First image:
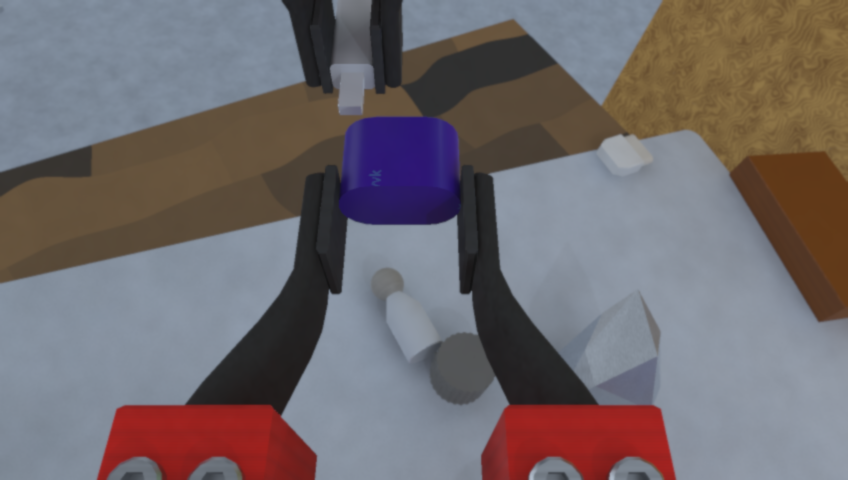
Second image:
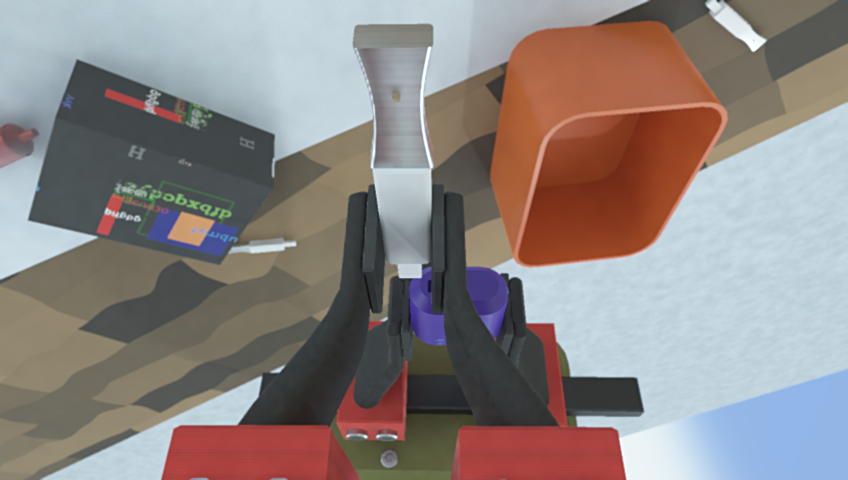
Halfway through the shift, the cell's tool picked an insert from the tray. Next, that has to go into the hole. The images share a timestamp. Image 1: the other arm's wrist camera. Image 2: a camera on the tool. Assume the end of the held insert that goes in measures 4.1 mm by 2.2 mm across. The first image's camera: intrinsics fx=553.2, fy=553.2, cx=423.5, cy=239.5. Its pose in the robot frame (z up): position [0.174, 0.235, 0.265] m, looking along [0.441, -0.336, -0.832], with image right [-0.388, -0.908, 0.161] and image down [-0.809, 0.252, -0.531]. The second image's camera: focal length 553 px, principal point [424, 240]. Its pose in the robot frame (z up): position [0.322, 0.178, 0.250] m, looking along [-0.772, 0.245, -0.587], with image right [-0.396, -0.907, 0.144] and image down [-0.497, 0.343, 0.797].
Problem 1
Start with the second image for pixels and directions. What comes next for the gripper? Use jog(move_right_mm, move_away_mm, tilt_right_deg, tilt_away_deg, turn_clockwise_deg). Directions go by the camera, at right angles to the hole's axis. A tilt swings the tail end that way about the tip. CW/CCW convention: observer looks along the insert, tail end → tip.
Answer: jog(5.5, -0.4, 0, 1, 1)
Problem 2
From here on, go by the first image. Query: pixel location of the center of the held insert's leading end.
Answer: [350, 110]
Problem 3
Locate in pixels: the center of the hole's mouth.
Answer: [380, 128]
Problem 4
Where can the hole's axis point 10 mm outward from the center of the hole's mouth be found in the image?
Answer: [382, 87]
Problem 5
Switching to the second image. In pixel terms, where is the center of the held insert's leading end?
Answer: [410, 272]
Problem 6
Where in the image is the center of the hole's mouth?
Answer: [439, 286]
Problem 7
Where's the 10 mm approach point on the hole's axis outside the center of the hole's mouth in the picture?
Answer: [440, 258]
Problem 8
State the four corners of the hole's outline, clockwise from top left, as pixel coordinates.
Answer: [427, 279], [452, 280], [452, 292], [427, 292]
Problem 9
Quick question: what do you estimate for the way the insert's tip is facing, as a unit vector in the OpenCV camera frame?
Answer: [0.02, 0.56, 0.83]
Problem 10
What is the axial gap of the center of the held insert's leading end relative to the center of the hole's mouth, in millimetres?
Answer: 4.5
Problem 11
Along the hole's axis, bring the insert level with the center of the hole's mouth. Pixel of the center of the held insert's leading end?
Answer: [411, 284]
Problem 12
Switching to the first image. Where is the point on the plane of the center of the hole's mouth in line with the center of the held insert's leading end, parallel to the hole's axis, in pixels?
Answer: [348, 129]
